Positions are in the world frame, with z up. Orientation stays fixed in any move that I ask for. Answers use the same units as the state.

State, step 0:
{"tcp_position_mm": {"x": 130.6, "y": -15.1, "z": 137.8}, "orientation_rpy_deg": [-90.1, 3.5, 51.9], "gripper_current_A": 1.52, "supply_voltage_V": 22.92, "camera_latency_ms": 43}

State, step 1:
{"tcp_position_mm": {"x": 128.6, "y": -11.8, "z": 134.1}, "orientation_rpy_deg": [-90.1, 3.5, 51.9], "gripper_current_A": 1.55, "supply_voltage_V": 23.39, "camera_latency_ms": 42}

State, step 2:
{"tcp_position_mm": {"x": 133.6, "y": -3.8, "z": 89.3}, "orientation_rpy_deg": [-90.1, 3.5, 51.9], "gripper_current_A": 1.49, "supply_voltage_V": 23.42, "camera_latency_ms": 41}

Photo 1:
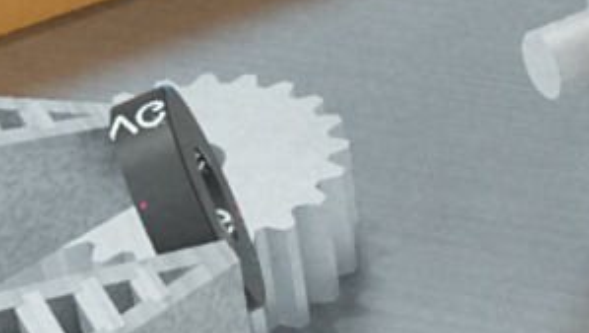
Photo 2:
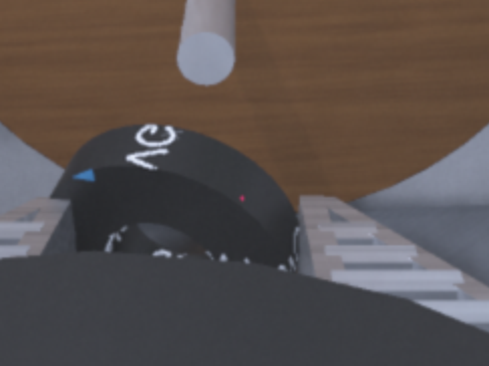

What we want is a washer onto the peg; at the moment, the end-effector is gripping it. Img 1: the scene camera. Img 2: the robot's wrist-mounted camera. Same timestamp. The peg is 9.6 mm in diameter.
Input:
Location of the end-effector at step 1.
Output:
{"x": 128.6, "y": -11.8, "z": 134.1}
